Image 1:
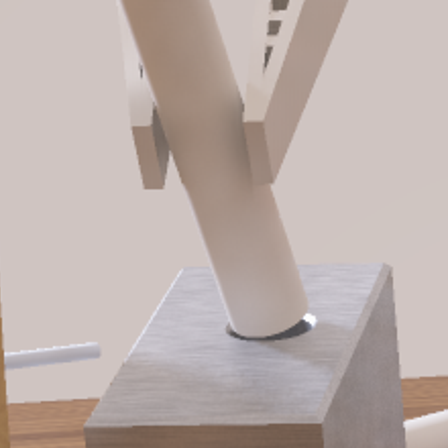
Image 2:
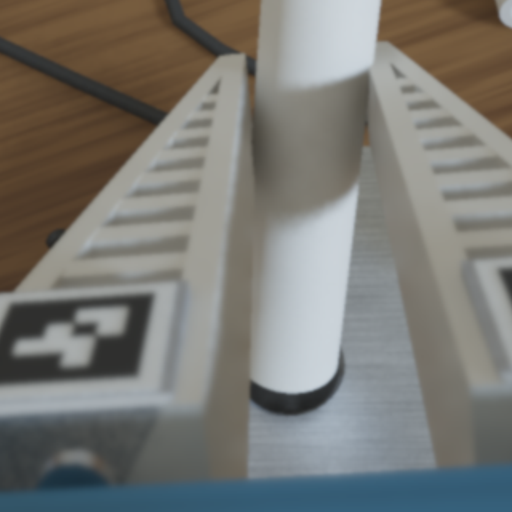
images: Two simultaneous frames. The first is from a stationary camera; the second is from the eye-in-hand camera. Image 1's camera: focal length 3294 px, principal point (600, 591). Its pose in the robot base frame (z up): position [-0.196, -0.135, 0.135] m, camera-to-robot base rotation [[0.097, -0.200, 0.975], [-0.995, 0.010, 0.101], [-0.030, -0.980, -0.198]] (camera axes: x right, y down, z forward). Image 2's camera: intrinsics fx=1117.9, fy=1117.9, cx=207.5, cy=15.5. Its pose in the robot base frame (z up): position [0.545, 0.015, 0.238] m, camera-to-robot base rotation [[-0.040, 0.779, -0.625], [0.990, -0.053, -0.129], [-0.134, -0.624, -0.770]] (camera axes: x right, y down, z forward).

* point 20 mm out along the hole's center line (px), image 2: (278, 289)
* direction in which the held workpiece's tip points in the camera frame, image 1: [0.22, 0.77, 0.60]

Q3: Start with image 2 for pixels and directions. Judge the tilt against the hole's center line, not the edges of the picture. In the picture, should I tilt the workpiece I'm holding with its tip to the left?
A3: No
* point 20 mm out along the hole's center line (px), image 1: (262, 233)
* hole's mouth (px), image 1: (271, 325)
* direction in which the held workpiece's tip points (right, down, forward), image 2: [-0.05, 0.91, 0.41]
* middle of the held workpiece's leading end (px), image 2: (286, 356)
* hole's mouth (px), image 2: (288, 365)

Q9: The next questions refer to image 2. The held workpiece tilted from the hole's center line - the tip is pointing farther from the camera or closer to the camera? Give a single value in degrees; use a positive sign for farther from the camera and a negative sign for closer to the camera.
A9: -13

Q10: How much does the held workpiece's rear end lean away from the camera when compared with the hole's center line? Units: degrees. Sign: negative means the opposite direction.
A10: 13
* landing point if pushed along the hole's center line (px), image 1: (271, 325)
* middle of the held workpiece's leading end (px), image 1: (269, 313)
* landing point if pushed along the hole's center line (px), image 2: (288, 365)

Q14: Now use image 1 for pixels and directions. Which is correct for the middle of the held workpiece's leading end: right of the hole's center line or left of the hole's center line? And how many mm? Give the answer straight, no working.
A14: 0.0 mm

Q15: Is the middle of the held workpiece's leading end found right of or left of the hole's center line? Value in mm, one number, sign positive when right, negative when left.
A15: 0.0
